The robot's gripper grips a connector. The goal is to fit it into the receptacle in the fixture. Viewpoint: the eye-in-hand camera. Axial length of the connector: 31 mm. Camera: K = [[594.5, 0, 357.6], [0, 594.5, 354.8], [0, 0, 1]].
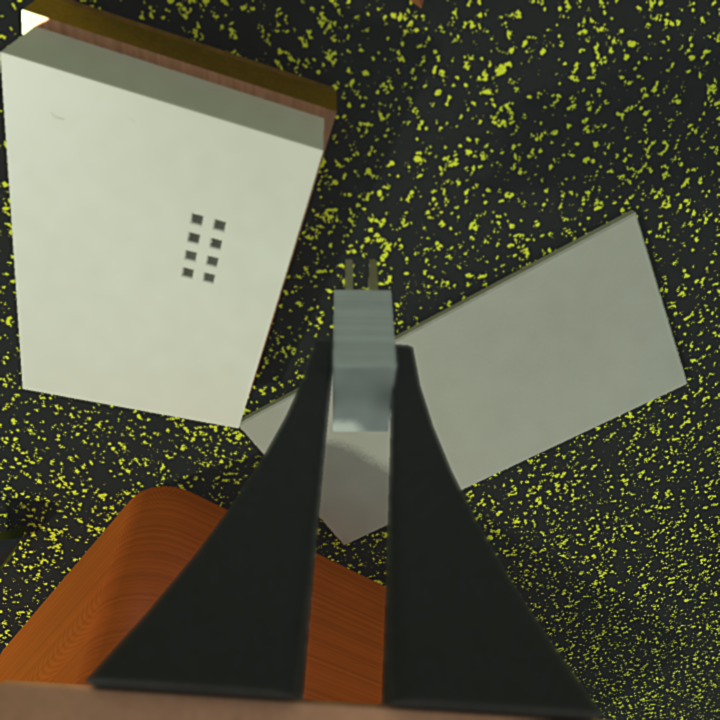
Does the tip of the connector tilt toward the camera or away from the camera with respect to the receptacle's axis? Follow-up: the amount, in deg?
Toward, 7 degrees

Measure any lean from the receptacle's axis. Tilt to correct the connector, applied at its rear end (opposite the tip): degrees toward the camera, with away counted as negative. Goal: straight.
7°

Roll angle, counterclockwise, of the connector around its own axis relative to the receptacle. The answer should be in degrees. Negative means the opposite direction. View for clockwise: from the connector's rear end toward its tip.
+17
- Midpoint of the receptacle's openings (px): [203, 250]
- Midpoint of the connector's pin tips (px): [359, 288]
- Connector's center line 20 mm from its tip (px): [361, 357]
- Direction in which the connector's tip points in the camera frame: [-0.02, -0.77, 0.64]
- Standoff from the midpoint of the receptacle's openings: 12.9 mm
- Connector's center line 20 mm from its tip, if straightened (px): [363, 349]
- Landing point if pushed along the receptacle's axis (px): [357, 255]
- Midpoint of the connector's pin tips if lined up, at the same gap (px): [193, 283]
